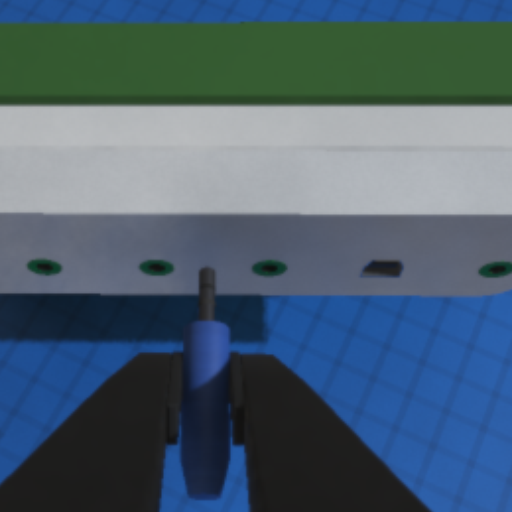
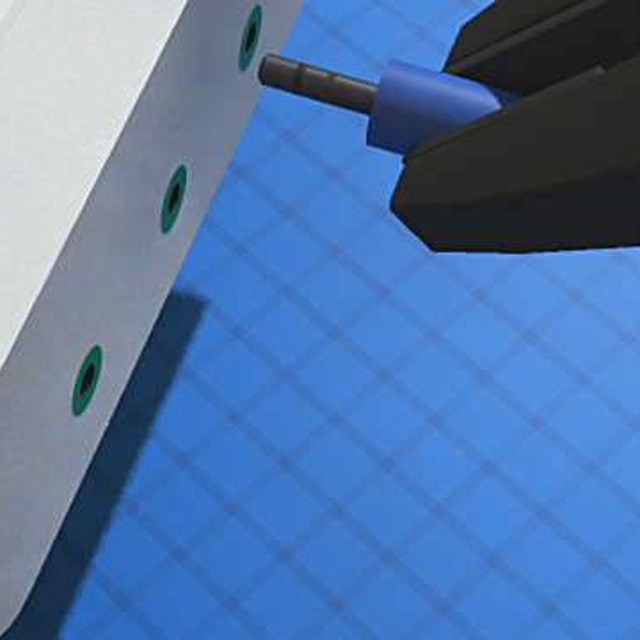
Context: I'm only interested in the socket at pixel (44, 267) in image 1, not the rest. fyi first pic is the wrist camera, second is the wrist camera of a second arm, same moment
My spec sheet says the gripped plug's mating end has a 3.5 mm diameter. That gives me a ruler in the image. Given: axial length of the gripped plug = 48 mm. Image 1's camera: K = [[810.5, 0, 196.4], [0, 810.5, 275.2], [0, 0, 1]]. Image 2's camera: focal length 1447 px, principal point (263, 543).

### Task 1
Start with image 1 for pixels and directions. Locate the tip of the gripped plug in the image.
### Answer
(207, 269)

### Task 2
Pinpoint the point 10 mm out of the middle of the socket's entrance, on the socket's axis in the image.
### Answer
(40, 306)

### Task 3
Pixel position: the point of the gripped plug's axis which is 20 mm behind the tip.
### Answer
(206, 356)

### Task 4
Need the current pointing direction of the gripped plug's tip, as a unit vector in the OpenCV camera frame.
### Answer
[0.02, -0.89, 0.45]

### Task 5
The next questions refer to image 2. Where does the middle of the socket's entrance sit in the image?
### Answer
(87, 380)

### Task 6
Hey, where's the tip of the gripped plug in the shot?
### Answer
(261, 67)

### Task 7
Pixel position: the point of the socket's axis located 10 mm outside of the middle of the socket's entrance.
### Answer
(171, 408)

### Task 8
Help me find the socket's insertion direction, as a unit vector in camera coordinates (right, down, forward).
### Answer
[-0.94, -0.32, 0.13]

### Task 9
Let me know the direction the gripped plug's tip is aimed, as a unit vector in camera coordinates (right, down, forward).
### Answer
[-0.94, -0.32, 0.13]

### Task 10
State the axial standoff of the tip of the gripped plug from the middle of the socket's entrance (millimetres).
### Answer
6.6

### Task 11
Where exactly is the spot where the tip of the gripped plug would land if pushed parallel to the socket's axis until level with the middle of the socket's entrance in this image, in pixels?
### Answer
(206, 52)

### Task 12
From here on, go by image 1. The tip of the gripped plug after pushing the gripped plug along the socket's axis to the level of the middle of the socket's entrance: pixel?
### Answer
(207, 242)

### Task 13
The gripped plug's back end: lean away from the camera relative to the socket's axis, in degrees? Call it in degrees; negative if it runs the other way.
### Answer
0.0

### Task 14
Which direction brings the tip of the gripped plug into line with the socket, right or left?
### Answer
Left

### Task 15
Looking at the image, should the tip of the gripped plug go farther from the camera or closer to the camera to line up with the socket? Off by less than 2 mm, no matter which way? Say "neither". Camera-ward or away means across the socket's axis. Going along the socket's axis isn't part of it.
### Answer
Farther

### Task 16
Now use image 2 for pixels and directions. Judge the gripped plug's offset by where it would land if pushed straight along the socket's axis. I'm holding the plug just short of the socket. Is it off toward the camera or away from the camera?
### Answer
It's off away from the camera.

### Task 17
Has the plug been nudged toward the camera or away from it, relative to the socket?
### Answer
Away from it
